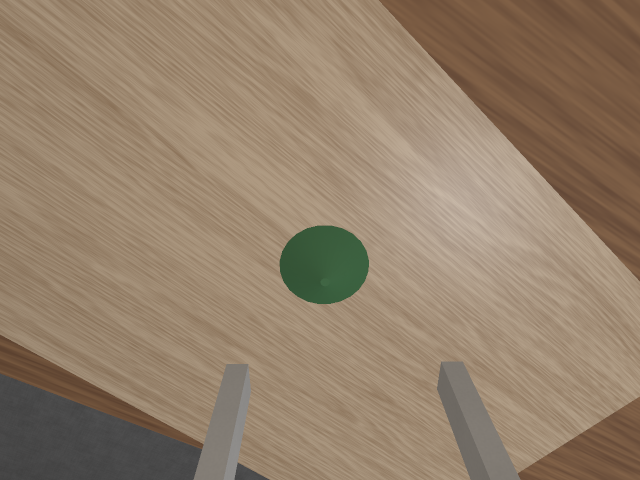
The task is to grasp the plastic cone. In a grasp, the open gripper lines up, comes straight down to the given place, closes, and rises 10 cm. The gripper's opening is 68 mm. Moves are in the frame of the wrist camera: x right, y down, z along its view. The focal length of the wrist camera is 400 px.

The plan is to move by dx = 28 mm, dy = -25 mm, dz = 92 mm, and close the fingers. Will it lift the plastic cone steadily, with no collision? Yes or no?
No

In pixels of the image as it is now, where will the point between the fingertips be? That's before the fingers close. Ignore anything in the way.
(381, 278)

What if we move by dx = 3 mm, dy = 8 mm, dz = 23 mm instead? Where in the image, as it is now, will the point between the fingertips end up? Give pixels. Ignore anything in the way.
(347, 373)

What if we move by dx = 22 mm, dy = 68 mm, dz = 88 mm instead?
(373, 439)

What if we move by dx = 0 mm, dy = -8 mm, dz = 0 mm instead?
(344, 351)

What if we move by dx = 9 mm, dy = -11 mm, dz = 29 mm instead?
(360, 325)

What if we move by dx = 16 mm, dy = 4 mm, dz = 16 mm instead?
(382, 370)

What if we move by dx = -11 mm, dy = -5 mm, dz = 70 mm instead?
(315, 319)

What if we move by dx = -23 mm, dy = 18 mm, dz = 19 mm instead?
(284, 401)

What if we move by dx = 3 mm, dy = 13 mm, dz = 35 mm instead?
(345, 375)
